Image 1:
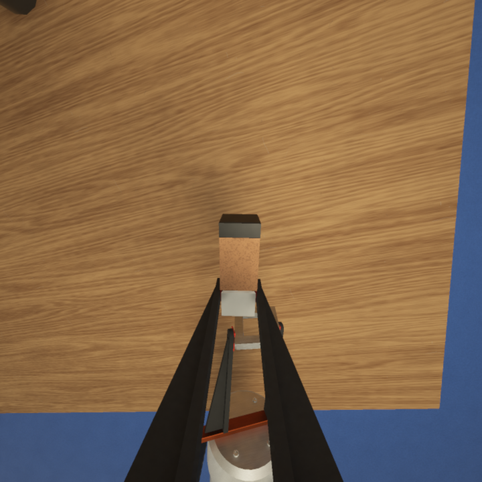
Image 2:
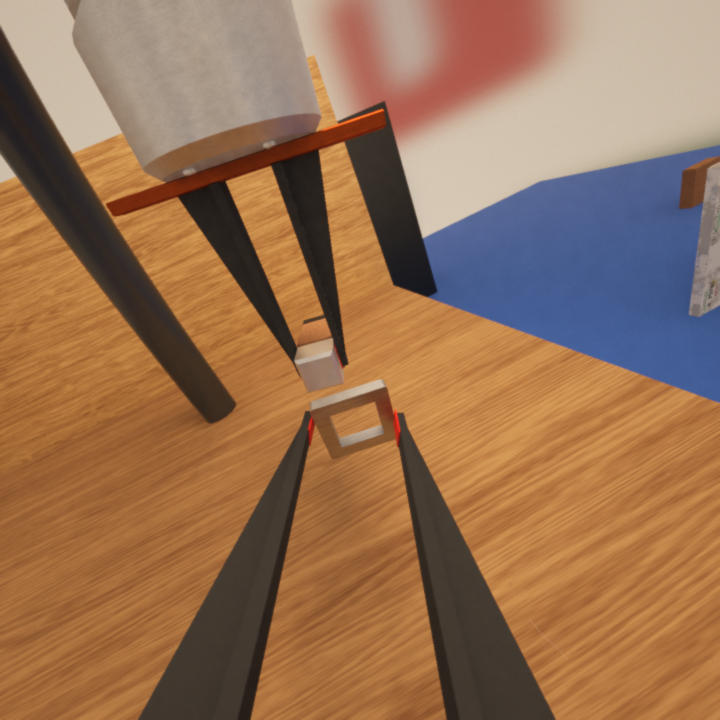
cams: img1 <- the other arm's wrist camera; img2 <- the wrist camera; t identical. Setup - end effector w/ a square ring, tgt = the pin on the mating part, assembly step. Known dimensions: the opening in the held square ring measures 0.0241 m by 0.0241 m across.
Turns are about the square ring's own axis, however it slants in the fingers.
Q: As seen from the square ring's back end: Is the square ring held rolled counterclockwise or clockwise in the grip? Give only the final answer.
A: counterclockwise

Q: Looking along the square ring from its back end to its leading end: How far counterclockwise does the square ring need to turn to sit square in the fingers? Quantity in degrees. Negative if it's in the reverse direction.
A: -15

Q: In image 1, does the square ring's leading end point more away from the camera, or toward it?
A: toward
